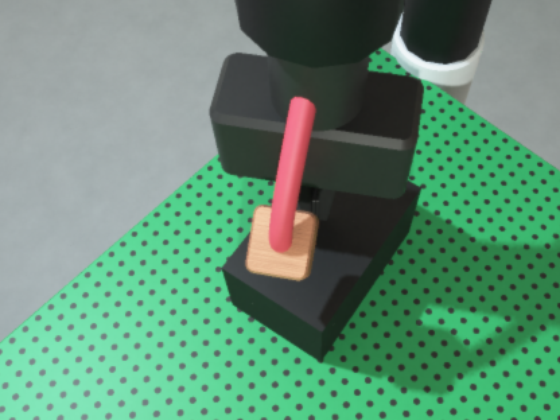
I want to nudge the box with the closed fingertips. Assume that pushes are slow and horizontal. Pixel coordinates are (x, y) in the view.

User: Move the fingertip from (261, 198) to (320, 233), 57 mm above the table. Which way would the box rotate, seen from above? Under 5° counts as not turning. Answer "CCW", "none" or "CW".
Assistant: none
